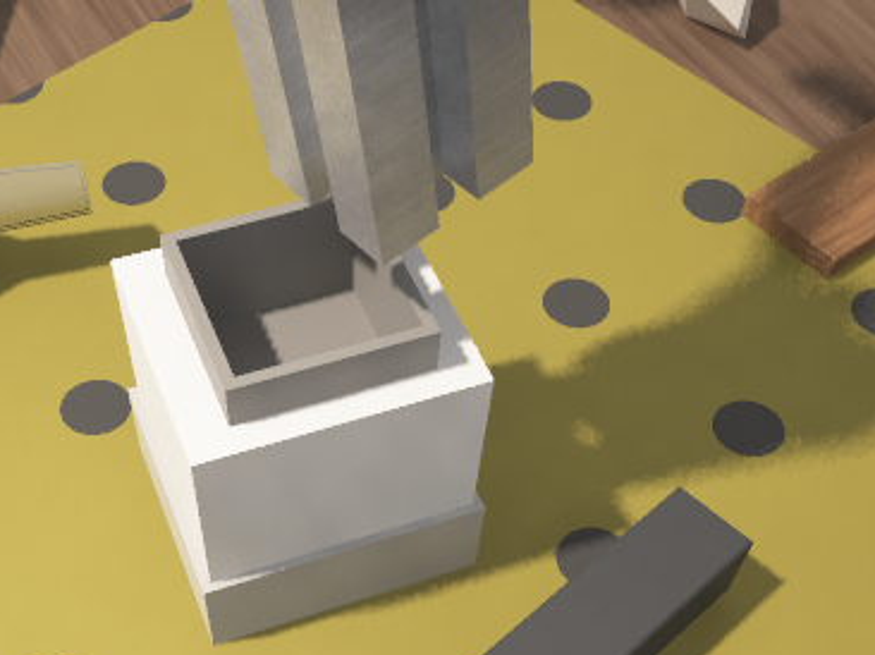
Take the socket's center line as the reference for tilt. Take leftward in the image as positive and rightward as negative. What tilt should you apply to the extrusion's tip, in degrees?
10°
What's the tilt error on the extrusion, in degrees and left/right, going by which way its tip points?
10° right
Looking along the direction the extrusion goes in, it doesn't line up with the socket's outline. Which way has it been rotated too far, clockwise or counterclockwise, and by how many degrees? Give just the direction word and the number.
counterclockwise 17
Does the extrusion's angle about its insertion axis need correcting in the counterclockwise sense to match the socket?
No.
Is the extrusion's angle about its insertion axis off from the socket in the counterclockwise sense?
Yes.
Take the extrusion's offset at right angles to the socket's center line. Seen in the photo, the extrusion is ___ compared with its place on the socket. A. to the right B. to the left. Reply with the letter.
A
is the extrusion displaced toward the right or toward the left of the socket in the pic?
toward the right
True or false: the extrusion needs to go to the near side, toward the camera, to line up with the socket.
True
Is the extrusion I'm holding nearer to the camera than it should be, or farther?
It's farther than it should be.
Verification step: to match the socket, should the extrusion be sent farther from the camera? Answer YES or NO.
NO
